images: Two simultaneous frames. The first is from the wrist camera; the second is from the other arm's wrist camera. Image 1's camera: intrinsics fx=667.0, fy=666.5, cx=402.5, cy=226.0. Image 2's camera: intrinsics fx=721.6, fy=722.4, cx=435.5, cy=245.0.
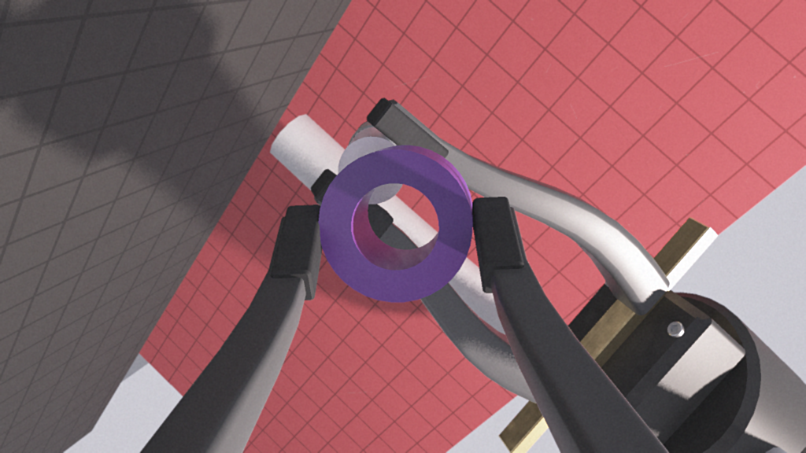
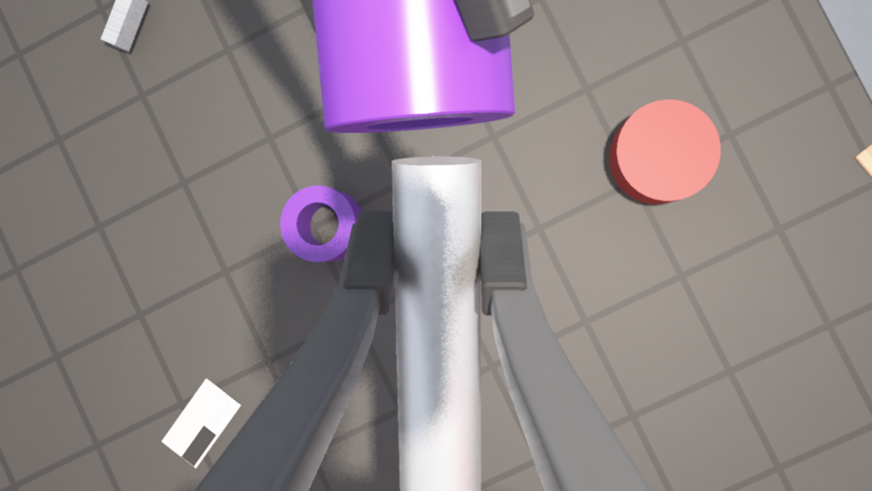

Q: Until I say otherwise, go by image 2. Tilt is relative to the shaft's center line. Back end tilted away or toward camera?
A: away

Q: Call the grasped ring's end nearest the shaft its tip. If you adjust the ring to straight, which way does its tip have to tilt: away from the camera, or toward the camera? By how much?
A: Away from the camera, 7 degrees
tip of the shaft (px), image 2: (436, 160)
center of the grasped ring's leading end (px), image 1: (405, 212)

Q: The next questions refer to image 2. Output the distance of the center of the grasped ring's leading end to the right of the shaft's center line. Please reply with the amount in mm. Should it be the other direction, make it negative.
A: -2.5

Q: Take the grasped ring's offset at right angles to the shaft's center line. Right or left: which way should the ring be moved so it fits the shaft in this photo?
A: right
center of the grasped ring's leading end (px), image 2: (420, 123)
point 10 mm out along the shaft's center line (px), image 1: (371, 175)
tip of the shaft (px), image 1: (371, 170)
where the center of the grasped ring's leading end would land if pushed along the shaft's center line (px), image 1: (404, 207)
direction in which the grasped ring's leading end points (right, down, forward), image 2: [0.08, 0.99, 0.10]
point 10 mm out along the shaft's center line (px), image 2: (435, 101)
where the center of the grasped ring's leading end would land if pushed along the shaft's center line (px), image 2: (420, 168)
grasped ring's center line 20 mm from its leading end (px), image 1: (394, 227)
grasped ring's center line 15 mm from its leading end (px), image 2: (411, 24)

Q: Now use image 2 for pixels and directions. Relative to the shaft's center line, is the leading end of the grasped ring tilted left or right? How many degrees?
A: right, 4°

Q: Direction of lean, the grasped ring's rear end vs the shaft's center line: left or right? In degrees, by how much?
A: left, 4°
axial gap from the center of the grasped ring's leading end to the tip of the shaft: 6.9 mm
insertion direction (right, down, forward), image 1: [-0.04, -0.18, 0.98]

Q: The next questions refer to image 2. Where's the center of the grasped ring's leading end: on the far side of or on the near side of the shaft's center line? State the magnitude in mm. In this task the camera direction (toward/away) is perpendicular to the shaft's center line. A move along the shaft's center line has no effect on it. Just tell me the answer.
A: near side, 10.9 mm

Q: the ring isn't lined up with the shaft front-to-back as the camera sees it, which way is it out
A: forward, toward the camera

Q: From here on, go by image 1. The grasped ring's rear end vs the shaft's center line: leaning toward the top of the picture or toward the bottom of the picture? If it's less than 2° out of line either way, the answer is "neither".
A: neither

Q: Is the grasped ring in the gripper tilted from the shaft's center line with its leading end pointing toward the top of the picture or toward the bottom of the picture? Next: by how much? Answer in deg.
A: down, 1°

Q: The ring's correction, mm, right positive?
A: -7.3 mm
